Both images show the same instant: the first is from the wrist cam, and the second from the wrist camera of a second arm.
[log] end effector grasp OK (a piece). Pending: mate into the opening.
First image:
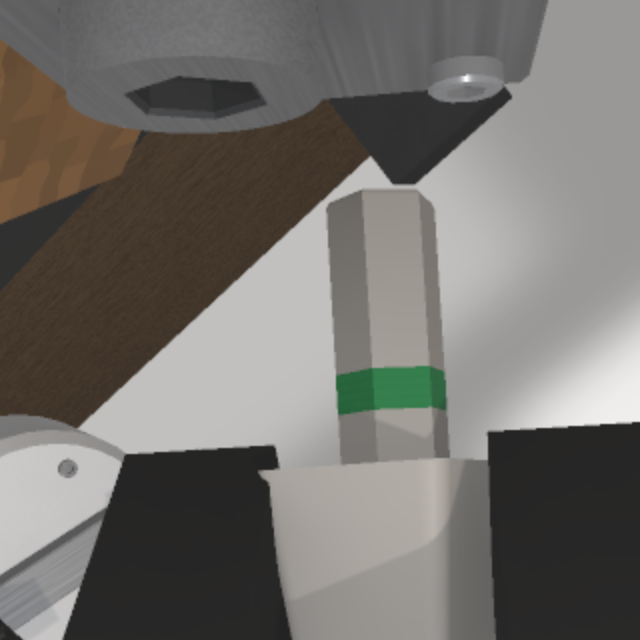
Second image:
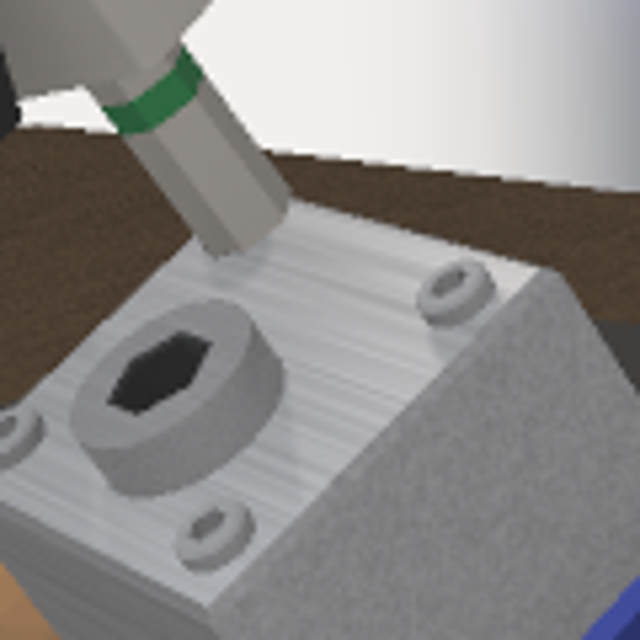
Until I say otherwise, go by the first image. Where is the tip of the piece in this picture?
(380, 203)

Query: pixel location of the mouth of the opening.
(198, 99)

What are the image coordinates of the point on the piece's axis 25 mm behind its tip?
(402, 566)

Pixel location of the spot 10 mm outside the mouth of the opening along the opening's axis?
(210, 257)

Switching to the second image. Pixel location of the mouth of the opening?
(159, 372)

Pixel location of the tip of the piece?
(253, 225)

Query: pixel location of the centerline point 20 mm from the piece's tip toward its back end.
(98, 17)

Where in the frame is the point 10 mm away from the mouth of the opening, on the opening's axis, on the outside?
(89, 275)

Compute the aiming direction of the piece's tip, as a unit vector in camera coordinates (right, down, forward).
[0.56, 0.77, 0.30]

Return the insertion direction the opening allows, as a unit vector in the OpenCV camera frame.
[0.51, 0.77, 0.39]

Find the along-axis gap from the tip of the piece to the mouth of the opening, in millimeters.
6 mm

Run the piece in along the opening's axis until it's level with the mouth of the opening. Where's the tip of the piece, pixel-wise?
(296, 288)

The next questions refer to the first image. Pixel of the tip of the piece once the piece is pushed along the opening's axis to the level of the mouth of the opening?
(374, 109)

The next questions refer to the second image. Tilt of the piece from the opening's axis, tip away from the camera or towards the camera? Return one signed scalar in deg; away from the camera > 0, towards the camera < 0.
-5

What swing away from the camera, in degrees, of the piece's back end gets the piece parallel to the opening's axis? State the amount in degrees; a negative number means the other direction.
-5

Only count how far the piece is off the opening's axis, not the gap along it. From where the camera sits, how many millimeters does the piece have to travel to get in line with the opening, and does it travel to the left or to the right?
12 mm, to the left

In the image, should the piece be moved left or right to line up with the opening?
Left

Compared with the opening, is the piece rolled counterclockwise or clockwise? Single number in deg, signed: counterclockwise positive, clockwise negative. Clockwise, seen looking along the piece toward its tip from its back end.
+15

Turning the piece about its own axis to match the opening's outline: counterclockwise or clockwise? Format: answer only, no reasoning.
Clockwise

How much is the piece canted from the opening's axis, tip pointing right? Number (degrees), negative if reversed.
+2

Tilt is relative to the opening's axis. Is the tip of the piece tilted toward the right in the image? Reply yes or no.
yes
